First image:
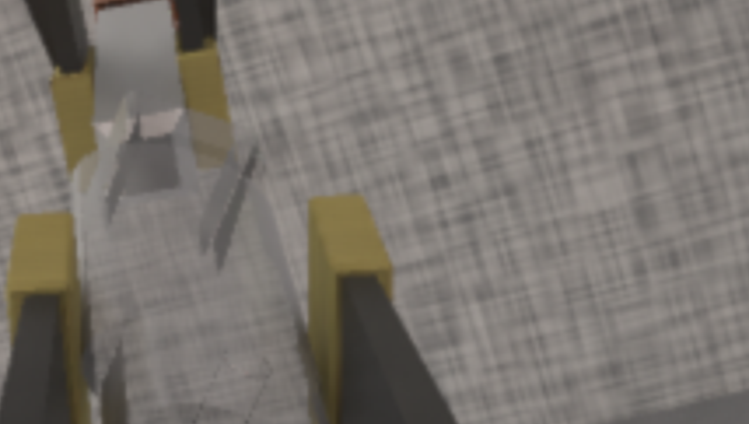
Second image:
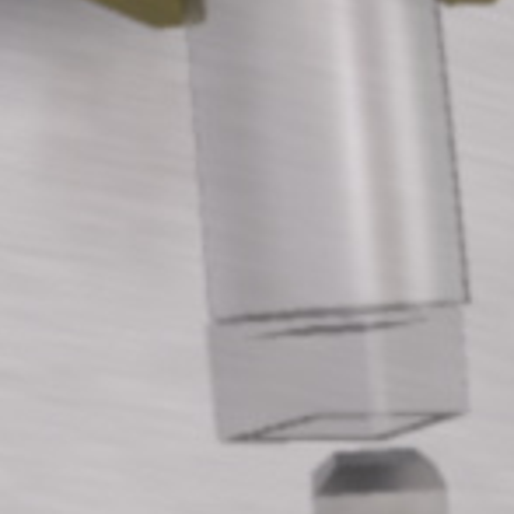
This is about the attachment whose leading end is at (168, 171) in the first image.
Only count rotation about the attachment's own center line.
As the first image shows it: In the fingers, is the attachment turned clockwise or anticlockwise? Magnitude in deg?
23.4° clockwise
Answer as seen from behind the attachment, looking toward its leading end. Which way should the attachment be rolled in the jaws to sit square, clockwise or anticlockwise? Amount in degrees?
23.4° anticlockwise
